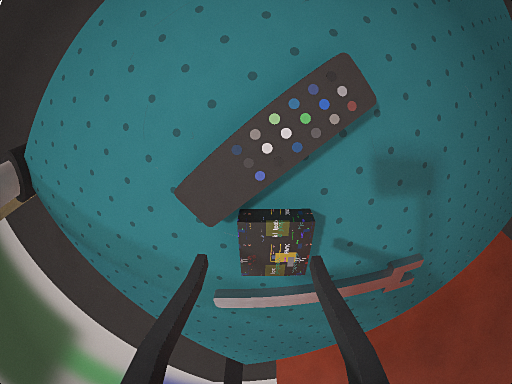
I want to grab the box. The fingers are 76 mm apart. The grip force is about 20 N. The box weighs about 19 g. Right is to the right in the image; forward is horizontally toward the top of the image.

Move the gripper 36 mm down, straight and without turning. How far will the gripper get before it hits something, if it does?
About 23 mm

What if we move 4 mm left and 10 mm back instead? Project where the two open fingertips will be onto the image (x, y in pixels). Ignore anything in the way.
(205, 268) and (303, 270)

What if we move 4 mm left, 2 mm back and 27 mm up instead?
(193, 288) and (311, 291)

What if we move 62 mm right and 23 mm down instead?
(288, 242) and (369, 238)

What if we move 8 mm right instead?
(217, 260) and (320, 260)

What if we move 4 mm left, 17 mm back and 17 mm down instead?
(210, 260) and (299, 262)

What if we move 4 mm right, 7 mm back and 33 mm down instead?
(220, 239) and (306, 240)
